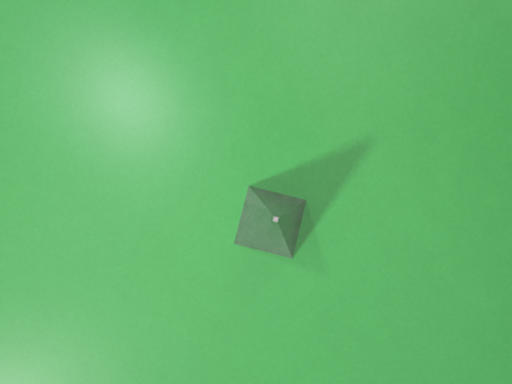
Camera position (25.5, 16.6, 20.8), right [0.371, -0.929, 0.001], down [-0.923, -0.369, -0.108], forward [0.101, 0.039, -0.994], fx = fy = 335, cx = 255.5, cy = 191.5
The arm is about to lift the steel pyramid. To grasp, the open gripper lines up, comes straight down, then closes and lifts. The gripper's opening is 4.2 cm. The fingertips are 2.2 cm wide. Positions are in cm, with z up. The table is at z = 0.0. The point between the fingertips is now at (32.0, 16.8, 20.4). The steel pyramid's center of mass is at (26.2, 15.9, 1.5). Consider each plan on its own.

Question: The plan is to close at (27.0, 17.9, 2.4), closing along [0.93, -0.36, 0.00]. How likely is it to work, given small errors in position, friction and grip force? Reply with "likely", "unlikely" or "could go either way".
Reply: unlikely

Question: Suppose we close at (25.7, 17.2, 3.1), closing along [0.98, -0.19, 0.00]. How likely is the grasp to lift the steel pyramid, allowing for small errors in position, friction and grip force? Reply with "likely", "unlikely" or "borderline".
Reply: borderline

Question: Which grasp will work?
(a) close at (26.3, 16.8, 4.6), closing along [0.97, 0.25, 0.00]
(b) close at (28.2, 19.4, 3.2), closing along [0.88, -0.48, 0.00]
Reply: (a)
